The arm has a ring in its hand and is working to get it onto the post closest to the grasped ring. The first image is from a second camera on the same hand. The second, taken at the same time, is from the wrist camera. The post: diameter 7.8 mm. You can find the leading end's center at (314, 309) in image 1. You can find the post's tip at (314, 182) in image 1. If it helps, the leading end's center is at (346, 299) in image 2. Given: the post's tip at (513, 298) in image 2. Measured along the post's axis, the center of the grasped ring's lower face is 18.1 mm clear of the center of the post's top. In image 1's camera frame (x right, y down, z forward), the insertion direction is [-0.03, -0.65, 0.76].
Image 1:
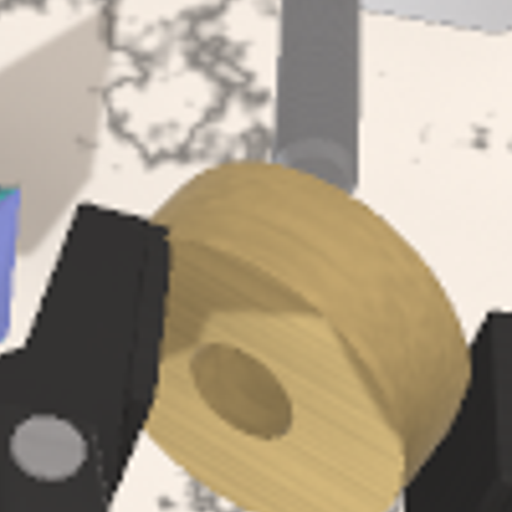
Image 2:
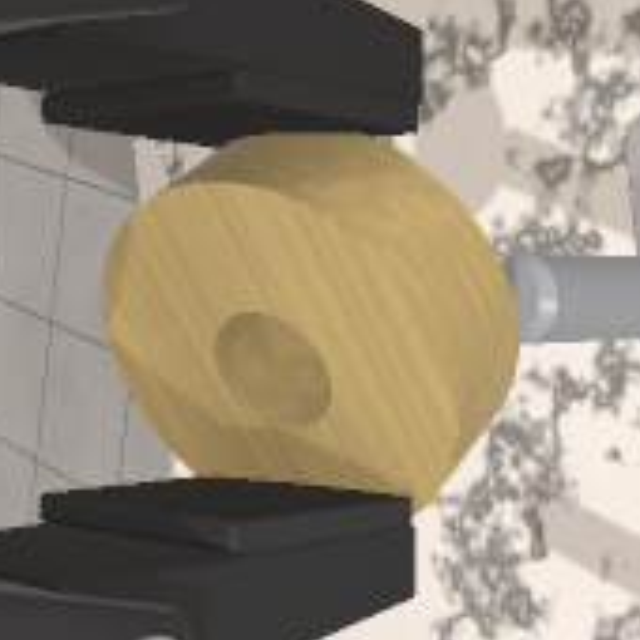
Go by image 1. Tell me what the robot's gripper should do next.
Tilt the ring's tail end 31 deg right and 5 deg toward the camera, pivoting on its leading end. Move the ring 1 mm away from the camera. Then push it straight on.
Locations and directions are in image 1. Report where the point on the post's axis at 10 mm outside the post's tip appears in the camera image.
(312, 254)
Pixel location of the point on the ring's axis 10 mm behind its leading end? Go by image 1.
(245, 387)
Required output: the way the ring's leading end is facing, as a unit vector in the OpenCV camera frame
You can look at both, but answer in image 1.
[0.49, -0.59, 0.64]
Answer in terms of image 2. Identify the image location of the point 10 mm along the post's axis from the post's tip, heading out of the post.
(431, 299)
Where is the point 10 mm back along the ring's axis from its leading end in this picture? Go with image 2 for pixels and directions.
(276, 367)
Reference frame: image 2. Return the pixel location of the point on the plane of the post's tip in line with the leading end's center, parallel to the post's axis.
(504, 298)
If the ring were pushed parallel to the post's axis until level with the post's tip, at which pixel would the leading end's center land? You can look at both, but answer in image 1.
(318, 173)
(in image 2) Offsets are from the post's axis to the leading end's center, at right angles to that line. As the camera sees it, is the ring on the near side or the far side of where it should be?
the far side
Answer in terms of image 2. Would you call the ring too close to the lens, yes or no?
No
